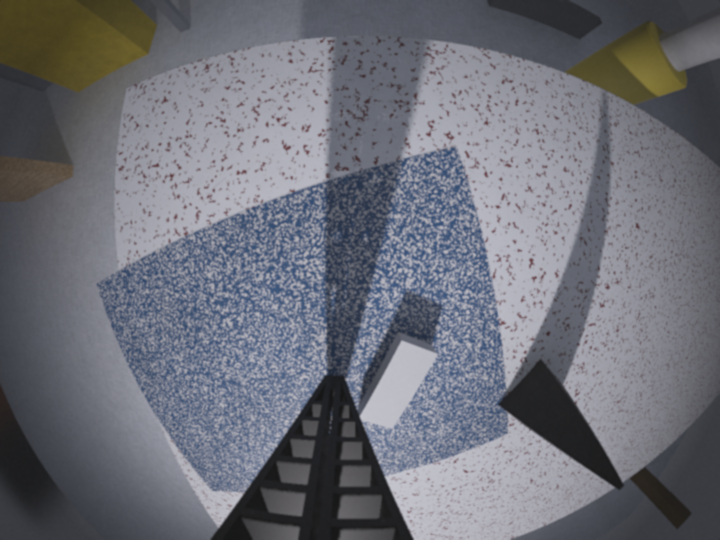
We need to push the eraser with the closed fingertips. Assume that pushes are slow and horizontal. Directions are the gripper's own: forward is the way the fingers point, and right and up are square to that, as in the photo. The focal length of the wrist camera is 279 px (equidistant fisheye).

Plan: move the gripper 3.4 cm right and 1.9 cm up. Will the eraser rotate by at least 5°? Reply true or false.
true
